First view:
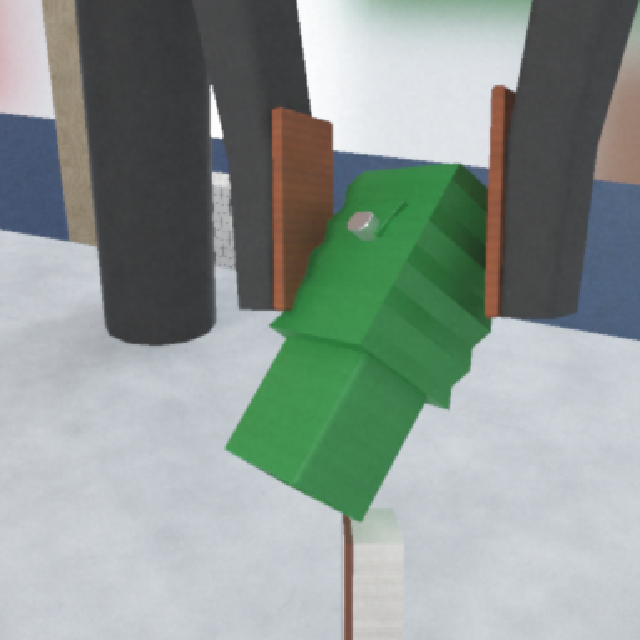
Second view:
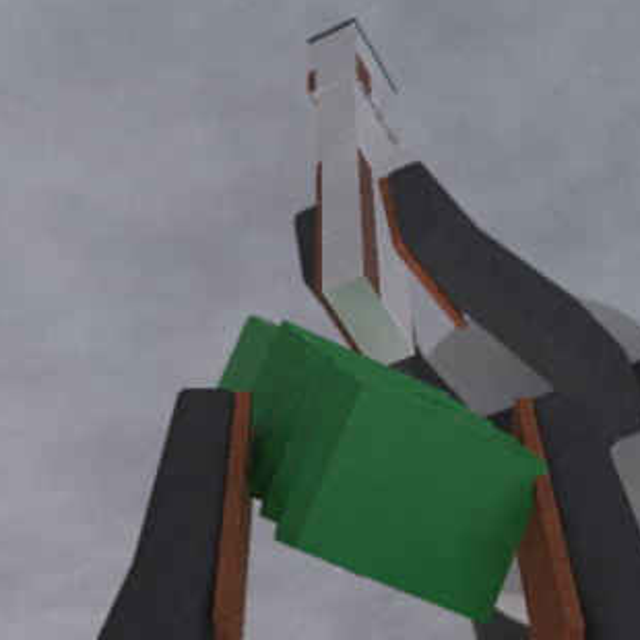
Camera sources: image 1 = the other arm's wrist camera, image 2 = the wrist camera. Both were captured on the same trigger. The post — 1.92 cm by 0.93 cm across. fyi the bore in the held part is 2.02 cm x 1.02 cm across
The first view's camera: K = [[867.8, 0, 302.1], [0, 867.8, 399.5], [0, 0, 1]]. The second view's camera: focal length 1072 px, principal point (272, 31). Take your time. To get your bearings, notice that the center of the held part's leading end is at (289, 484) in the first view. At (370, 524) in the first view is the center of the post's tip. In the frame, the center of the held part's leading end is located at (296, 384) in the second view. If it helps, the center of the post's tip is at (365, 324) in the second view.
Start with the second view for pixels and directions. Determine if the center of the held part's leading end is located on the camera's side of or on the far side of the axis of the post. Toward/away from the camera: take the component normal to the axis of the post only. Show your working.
The second view: leading end at (296, 384), post at (365, 324)
The first view: leading end at (289, 484), post at (370, 524)
Let g be the gap along the axis, d the offset away from the second view's camera, and s the offset to the right in the second view
s ≈ -11.7 mm
In the second view it looks 9.3 mm out along the axis: 0.65 g + 0.76 d + 0.04 s = 9.3
In the first view it looks 6.3 mm out along the axis: 0.95 g - 0.28 d - 0.12 s = 6.3
Solving: g = 7.1 mm, d = 6.7 mm
So: Far side
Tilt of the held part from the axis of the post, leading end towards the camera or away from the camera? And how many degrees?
Away, 29°
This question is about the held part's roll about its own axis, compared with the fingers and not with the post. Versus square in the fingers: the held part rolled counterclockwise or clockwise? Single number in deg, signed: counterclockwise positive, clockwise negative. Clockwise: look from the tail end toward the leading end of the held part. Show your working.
Across its leading end, its midline runs from (277, 427) to (314, 341)
Square in the fingers, that would run from (295, 430) to (296, 338)
So it's rolled about 25° clockwise
So: -25
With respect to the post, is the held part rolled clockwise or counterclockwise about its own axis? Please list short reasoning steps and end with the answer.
Across its leading end, its midline runs from (277, 427) to (314, 341)
Matched to the post, that would run from (258, 412) to (332, 357)
So it's rolled about 32° counterclockwise
So: Counterclockwise
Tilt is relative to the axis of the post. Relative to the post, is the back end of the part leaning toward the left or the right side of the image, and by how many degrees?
Toward the right side, 18 degrees
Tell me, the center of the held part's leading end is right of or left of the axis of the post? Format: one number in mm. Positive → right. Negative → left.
-11.7
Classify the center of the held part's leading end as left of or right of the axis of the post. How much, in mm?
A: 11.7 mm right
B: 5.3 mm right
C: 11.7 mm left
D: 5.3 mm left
C
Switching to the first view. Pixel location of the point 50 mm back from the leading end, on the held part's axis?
(430, 228)
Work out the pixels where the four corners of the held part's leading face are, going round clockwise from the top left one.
(221, 447), (293, 484), (363, 524), (285, 484)
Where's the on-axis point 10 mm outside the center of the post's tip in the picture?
(371, 466)
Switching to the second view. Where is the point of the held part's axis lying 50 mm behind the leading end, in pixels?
(407, 490)
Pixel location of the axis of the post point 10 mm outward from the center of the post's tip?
(367, 366)
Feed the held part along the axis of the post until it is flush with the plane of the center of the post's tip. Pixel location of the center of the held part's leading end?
(297, 354)
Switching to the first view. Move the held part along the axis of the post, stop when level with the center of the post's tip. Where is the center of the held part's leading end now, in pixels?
(289, 525)
